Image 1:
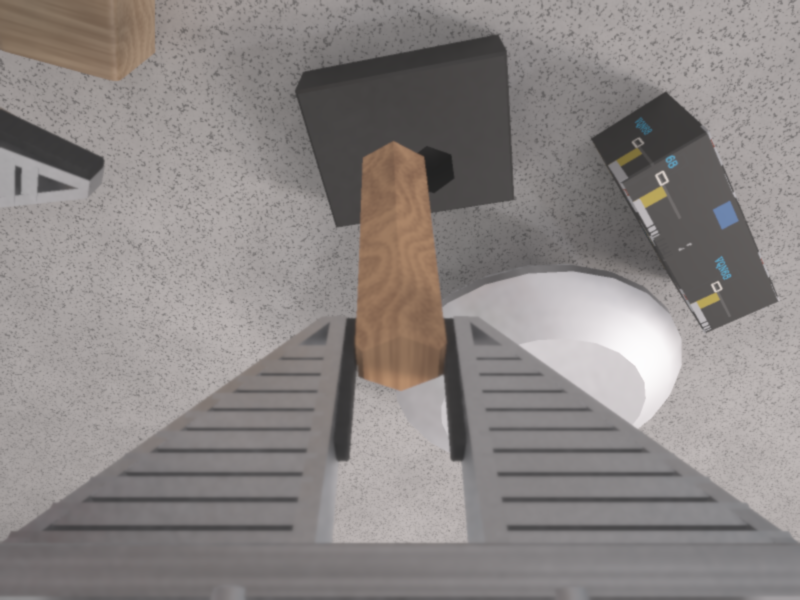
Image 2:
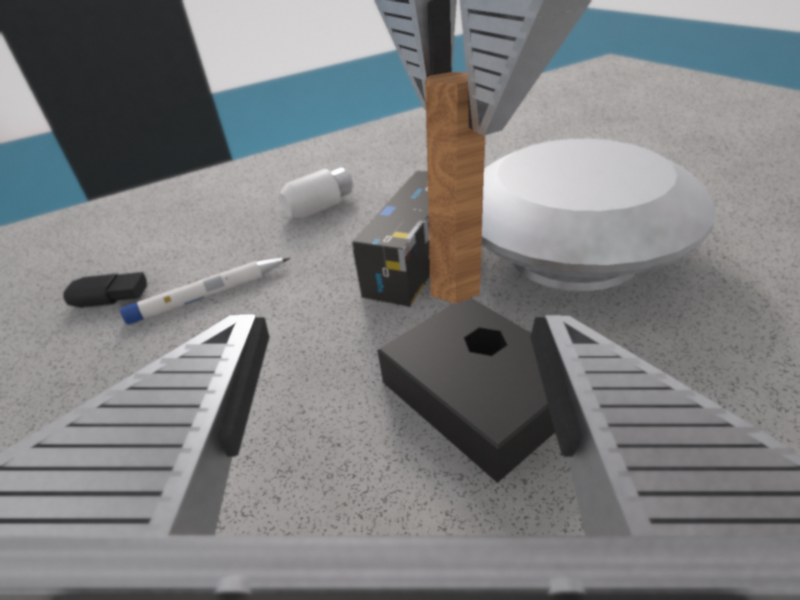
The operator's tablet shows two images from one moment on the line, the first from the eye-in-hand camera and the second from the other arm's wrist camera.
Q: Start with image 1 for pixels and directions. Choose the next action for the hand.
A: Swing the held piece's tail end 4 degrees nearer to the camera, pivoting on its leading end. Twist it 10 degrees anticlockwise, as seen from its tail end. Move the held piece 10.6 mm to the right and 20.6 mm further from the camera. Then guide it straight in.
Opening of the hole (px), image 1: [430, 170]
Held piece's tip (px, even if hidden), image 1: [393, 170]
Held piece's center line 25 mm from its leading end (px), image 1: [395, 230]
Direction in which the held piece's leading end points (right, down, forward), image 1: [-0.03, -0.70, 0.72]
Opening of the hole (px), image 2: [485, 341]
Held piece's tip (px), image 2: [454, 290]
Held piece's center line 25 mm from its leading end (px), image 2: [454, 217]
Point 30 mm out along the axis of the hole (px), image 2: [485, 278]
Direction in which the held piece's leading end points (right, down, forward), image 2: [0.06, 0.83, 0.56]
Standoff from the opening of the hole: 40.7 mm
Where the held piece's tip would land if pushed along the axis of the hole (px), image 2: [458, 380]
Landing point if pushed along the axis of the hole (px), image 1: [395, 110]
